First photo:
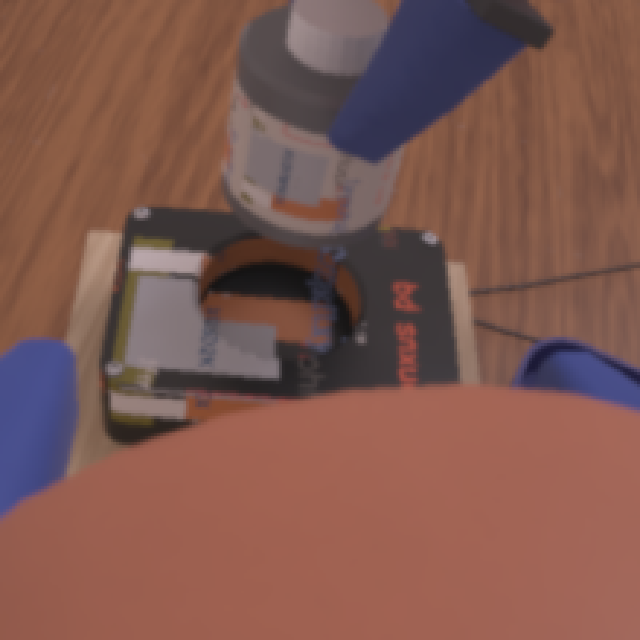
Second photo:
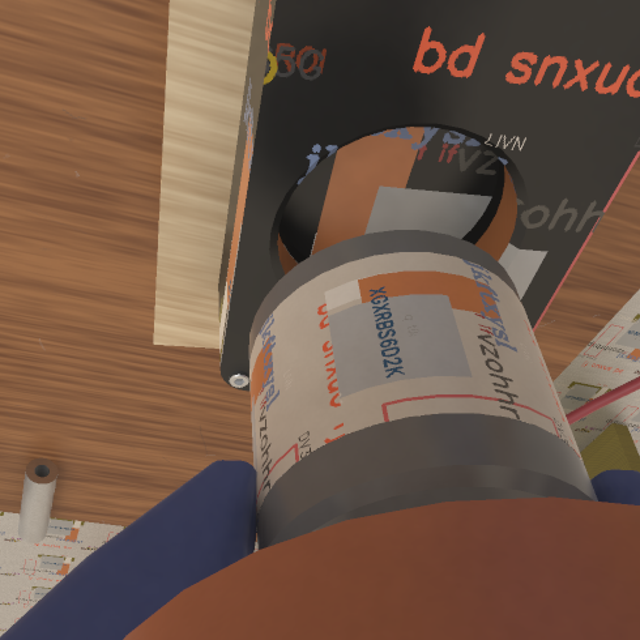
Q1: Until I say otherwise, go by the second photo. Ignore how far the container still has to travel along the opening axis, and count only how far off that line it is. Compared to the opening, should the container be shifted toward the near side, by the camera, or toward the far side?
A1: Toward the far side, 7.7 mm.
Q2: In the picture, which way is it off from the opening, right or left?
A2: left
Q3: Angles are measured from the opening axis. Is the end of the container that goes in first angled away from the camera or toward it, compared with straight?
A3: away
